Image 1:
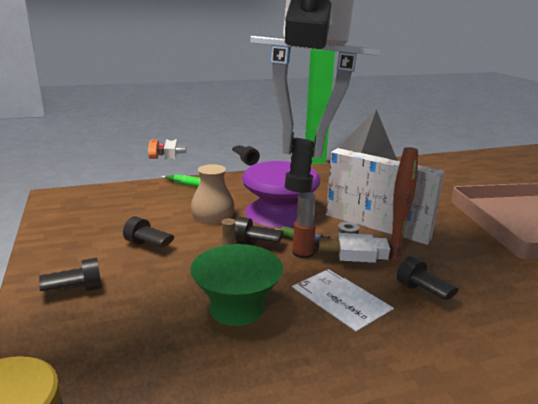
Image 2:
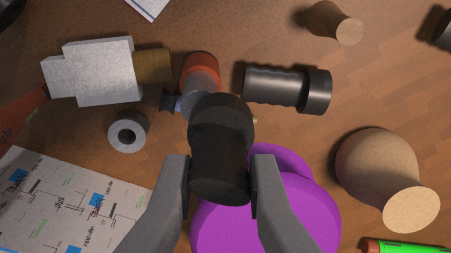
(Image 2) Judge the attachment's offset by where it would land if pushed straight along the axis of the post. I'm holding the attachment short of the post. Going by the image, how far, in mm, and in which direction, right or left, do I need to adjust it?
10.2 mm, left

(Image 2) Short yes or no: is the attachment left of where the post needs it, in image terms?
No

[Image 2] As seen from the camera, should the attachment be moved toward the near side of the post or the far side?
near

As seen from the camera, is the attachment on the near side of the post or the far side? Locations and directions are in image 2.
far

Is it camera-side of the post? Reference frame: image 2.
No.

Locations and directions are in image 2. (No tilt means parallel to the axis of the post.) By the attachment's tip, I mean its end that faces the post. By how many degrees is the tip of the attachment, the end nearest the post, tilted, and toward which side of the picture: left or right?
3° to the right

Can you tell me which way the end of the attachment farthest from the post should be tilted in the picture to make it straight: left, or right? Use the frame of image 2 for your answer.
Right

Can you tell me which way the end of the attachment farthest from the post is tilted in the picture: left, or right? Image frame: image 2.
Left

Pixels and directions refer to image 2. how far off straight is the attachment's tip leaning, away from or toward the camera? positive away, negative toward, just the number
-5°

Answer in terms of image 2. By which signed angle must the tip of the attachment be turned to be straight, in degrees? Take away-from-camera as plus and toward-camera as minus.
+5°

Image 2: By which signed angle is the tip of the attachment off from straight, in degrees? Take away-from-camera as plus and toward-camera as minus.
-5°
